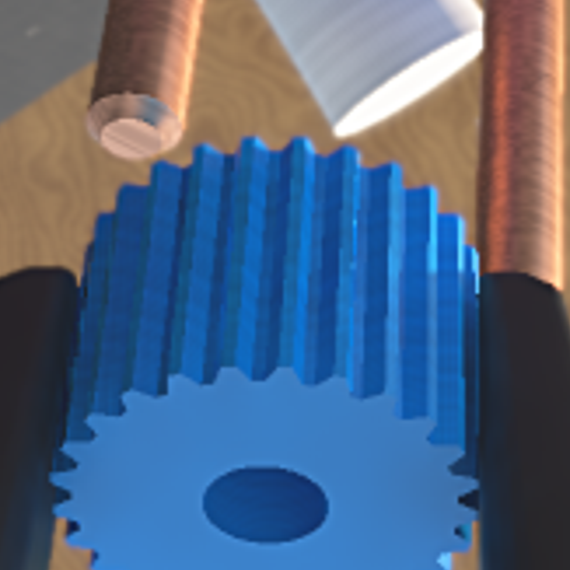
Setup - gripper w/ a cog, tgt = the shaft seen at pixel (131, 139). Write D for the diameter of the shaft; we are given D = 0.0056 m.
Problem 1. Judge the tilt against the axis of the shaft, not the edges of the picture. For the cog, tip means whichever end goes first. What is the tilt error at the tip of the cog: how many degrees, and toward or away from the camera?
4° away from the camera

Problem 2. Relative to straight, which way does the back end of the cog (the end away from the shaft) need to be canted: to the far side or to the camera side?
Far side

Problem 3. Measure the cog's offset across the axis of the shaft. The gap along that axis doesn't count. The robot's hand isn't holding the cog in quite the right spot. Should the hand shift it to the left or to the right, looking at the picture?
It should shift it to the left.

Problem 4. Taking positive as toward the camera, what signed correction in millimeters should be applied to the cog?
-4.8 mm

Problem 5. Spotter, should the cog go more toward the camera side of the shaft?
No

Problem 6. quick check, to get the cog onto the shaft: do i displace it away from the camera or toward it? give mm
away from the camera, 4.8 mm

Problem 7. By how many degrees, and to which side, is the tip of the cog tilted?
2° to the left
